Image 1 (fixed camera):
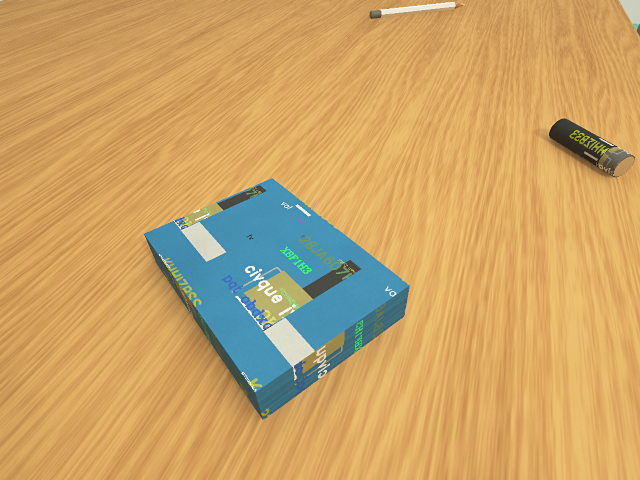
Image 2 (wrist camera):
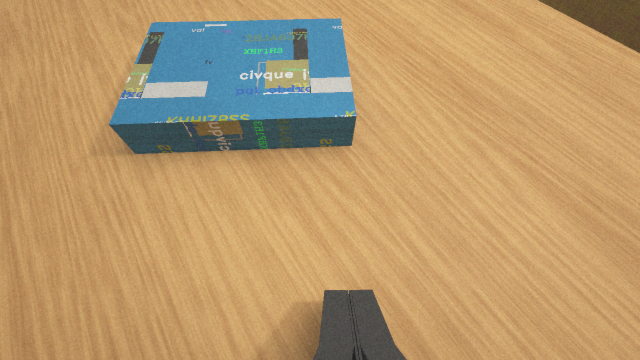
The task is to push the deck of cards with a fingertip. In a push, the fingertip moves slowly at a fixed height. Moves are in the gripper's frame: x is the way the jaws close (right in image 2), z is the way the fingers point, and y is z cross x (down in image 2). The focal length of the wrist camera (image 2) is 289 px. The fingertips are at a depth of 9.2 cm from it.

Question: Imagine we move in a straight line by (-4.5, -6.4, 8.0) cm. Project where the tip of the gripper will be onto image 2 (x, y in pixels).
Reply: (244, 84)

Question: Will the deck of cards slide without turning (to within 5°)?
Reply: Yes.
